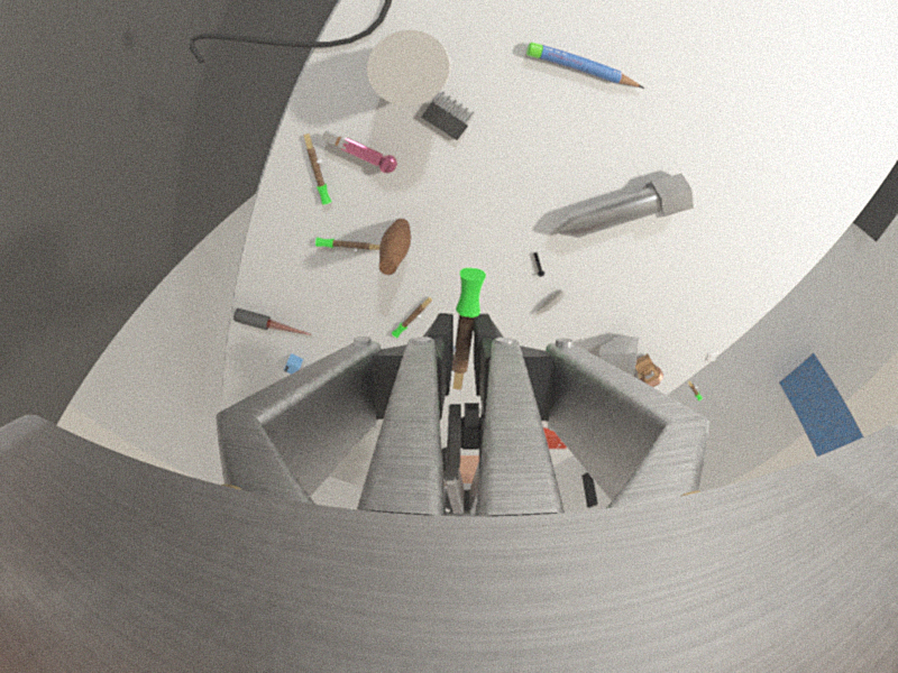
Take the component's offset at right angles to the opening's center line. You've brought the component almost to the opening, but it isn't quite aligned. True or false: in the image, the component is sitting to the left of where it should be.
True
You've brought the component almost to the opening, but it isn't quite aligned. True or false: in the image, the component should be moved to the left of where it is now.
False
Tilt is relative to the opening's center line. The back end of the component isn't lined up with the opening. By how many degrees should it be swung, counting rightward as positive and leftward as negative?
-5°
